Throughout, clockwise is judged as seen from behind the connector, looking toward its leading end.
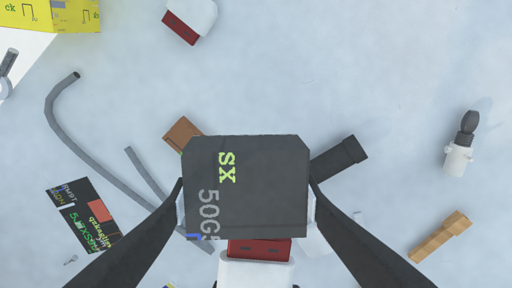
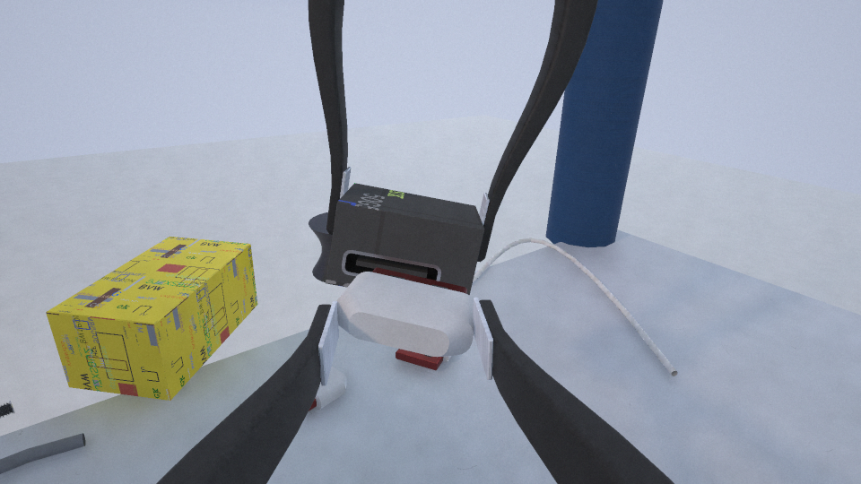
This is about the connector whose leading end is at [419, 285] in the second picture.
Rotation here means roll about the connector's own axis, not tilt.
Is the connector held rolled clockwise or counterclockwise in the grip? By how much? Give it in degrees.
11° clockwise

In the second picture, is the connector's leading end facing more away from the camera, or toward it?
away
